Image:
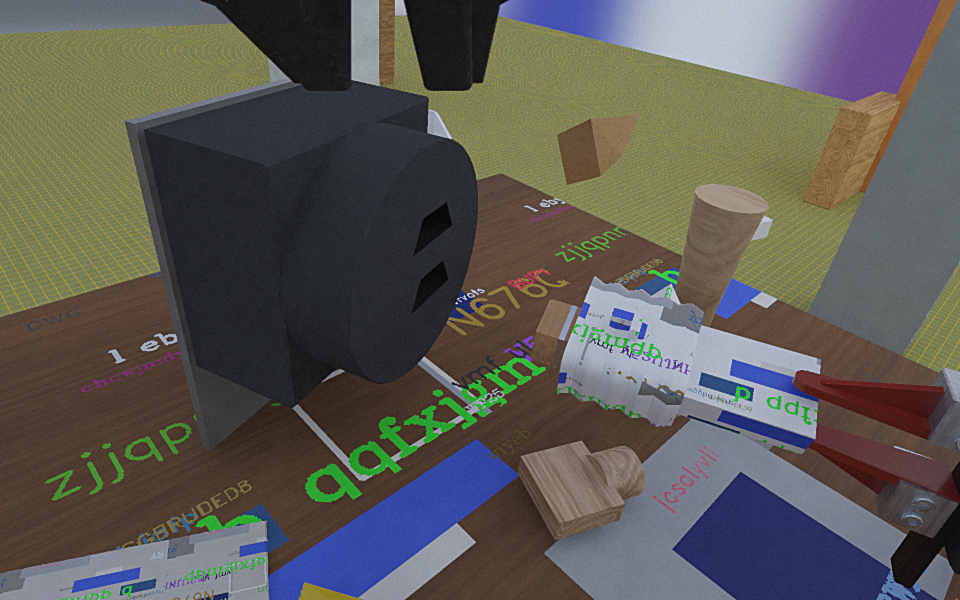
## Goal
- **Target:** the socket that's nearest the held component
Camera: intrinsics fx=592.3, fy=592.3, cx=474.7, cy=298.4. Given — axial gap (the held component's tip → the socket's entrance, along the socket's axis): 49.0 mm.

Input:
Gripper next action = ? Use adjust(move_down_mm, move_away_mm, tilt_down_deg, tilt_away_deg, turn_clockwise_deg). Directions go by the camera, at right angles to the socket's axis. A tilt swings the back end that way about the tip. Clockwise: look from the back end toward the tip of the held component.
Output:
adjust(-1.2, -7.2, 2, -3, 18)
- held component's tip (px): (542, 323)
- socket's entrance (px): (431, 283)
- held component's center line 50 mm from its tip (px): (666, 361)
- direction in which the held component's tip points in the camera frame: [-0.92, -0.28, 0.28]
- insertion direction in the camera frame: [-0.90, -0.30, 0.32]
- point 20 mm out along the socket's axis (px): (474, 297)
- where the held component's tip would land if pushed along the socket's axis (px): (436, 287)
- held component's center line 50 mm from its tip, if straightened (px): (665, 364)
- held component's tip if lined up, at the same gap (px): (539, 319)
